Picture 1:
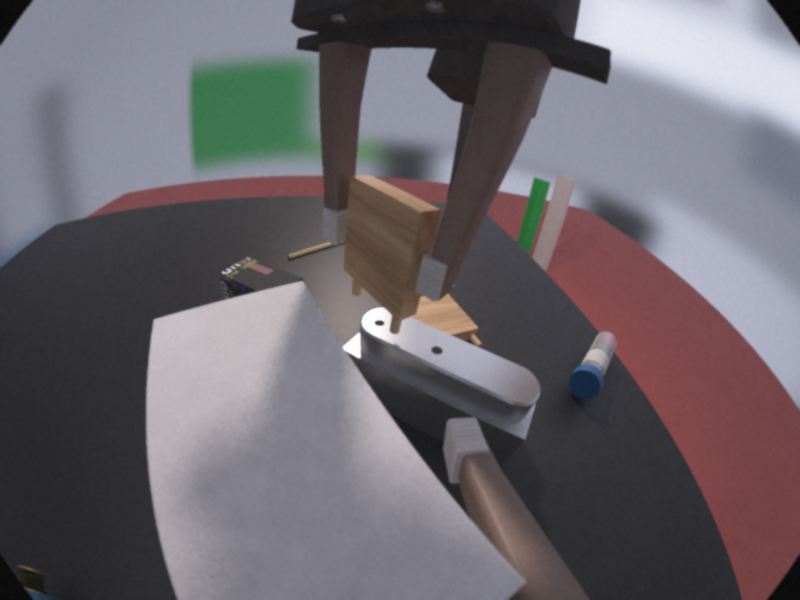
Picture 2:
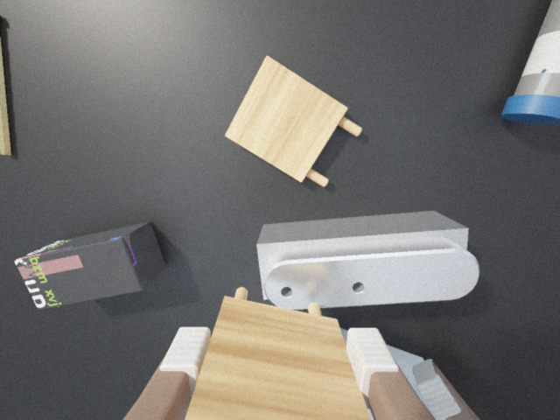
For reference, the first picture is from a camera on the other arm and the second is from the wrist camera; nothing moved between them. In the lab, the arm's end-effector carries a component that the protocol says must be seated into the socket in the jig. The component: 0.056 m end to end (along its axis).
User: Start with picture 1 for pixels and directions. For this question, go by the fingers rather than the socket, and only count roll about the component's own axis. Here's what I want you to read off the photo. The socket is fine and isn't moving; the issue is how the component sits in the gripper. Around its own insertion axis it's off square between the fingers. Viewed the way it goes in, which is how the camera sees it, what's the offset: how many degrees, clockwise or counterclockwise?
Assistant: 13 degrees clockwise
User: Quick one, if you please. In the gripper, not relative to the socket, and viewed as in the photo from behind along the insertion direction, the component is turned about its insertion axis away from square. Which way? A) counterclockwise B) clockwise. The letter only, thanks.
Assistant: B
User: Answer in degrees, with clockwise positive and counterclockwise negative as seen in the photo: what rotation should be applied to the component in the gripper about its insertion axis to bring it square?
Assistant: -13°
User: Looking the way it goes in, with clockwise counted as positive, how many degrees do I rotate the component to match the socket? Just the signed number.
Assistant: -20
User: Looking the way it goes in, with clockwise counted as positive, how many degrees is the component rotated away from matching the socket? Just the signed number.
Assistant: +20
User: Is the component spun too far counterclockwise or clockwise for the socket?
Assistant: Clockwise
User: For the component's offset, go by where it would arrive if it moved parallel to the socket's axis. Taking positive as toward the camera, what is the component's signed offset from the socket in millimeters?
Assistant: -8 mm
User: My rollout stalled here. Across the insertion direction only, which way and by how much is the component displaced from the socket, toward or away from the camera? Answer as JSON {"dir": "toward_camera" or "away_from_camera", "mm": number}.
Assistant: {"dir": "away_from_camera", "mm": 8}
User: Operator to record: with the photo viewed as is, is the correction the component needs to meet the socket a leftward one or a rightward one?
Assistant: Rightward
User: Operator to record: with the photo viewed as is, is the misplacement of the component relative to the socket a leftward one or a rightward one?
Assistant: Leftward
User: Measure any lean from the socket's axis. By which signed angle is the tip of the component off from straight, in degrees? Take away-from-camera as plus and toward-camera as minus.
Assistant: +2°
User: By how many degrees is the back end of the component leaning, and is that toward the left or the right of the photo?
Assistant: 3°, toward the right.
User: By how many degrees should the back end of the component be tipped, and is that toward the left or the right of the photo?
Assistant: 3°, toward the left.
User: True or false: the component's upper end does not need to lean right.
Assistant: true
